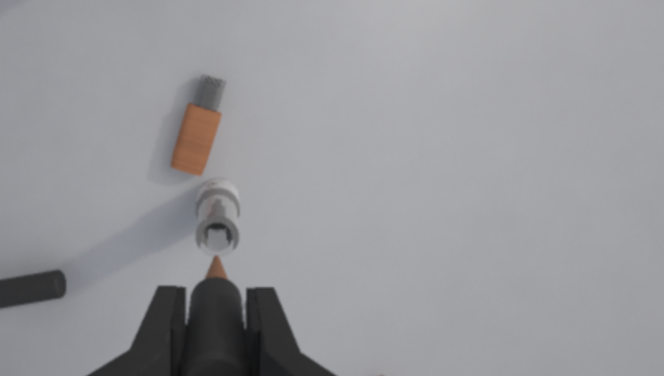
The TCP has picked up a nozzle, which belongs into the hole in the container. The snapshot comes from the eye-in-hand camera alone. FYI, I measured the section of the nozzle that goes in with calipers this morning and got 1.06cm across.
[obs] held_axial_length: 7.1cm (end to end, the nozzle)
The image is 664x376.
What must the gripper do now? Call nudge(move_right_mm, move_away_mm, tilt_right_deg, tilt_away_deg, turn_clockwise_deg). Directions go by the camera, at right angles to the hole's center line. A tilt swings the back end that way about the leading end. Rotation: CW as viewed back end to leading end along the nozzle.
nudge(0.2, 0.1, 0, 0, 0)
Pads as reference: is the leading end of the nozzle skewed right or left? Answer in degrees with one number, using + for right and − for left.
0
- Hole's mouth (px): (217, 237)
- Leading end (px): (216, 258)
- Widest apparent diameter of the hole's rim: 30 px
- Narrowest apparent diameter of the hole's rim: 29 px
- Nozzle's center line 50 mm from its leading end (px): (215, 334)
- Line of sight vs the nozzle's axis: 21°
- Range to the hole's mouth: 19.6 cm
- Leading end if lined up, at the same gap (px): (217, 258)
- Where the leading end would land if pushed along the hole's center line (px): (216, 236)
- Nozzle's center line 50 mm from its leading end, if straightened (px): (215, 334)
